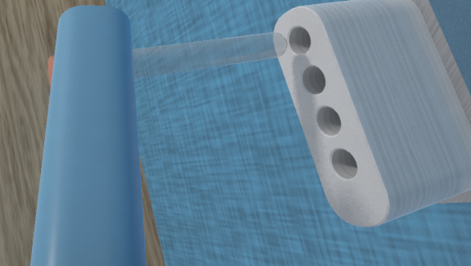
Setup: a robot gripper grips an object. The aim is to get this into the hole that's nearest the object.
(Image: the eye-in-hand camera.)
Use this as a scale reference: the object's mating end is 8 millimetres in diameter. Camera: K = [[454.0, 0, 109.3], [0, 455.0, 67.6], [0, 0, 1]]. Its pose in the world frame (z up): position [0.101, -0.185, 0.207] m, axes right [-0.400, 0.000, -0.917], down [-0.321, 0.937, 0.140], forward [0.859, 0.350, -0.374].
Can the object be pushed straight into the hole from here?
Yes. It's lined up and straight, so guide it straight in.
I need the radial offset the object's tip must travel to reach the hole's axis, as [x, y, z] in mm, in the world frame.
[0.1, -0.1, 0.0]
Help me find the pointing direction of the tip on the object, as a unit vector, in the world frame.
[-0.01, 0.01, -1.00]
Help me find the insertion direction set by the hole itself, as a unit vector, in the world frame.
[0.00, 0.00, -1.00]
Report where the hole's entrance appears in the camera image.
(298, 41)
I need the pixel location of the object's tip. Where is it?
(283, 43)
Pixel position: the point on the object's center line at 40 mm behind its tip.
(172, 58)
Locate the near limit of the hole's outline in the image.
(309, 39)
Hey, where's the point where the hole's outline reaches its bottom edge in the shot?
(300, 55)
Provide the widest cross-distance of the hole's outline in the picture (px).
28 px
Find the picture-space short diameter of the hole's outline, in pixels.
21 px
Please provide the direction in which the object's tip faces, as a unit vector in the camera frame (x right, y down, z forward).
[0.92, -0.13, 0.37]
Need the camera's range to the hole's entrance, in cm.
15.7 cm
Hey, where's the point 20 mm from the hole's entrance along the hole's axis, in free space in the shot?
(248, 48)
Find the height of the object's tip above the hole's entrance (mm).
6.3 mm
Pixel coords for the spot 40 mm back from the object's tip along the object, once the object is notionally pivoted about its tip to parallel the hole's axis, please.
(173, 60)
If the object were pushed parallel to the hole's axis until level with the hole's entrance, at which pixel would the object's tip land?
(298, 41)
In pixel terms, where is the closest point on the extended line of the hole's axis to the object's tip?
(283, 43)
